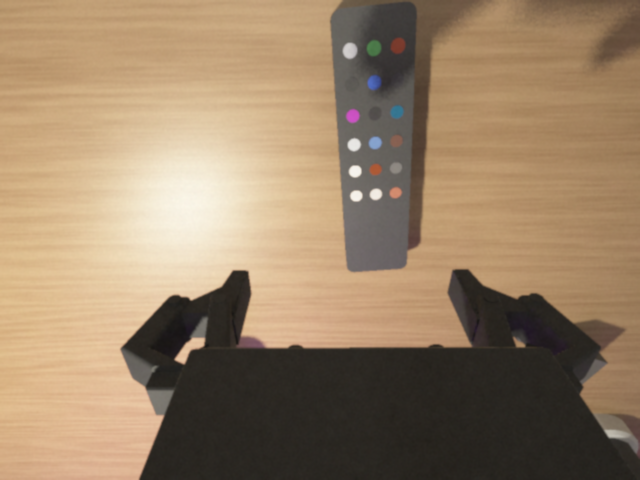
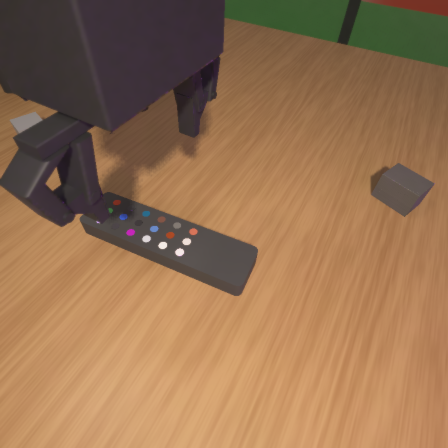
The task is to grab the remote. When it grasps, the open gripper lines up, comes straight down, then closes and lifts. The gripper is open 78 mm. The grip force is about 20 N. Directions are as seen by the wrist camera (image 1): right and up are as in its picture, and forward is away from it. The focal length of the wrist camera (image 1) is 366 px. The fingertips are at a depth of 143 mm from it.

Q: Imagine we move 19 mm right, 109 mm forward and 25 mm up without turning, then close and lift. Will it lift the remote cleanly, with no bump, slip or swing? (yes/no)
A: yes
